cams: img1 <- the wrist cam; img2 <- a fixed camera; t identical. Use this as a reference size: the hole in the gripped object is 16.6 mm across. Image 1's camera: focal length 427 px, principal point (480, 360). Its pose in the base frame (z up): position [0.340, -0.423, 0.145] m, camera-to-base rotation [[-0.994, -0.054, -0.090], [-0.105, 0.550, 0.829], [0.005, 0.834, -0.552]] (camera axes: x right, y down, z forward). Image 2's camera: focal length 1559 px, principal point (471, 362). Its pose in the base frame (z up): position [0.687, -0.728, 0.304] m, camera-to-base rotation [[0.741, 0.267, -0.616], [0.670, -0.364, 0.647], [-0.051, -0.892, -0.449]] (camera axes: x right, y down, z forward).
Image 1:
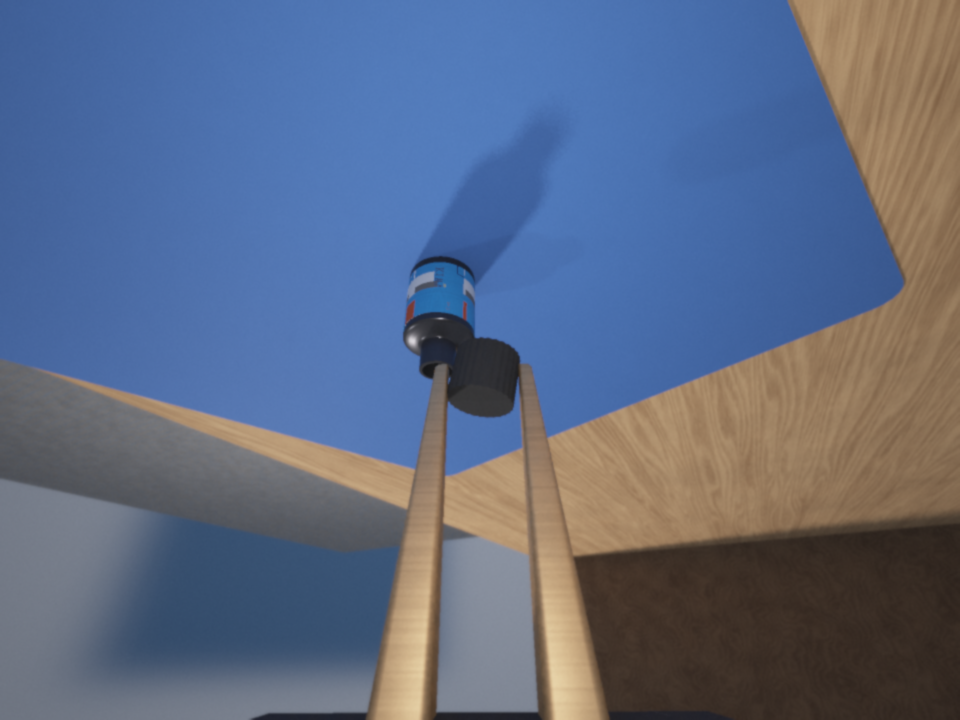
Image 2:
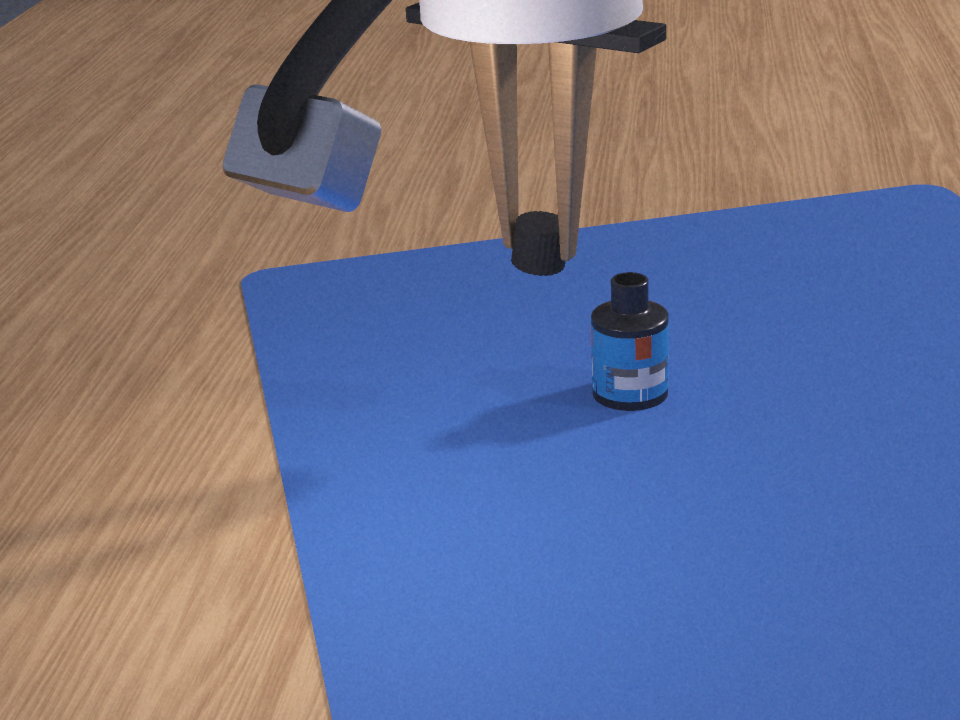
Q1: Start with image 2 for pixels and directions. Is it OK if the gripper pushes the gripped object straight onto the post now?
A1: Not yet. Swing the gripped object's back end 9° left and 5° farther from the camera, pivoting on its leading end. Move the gripped object 35.6 mm right and 17.5 mm farther from the camera. Then slide it straight on.
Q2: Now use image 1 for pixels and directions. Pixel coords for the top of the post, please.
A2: (437, 371)
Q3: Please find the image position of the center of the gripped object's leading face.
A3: (488, 356)
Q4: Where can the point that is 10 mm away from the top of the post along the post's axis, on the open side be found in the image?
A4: (435, 392)
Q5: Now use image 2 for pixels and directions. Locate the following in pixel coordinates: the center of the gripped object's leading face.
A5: (537, 262)
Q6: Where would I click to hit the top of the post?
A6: (629, 279)
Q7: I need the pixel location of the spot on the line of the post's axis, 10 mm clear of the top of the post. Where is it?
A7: (629, 256)
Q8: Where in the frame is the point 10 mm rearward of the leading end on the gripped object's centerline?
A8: (541, 239)
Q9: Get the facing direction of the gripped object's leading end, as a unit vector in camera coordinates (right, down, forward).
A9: [-0.10, 0.84, 0.53]
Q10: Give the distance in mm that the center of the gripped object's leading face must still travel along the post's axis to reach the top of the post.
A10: 15.7 mm
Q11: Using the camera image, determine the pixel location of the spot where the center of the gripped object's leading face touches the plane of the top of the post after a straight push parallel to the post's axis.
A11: (539, 299)
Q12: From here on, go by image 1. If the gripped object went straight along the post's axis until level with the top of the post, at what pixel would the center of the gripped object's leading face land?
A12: (487, 318)
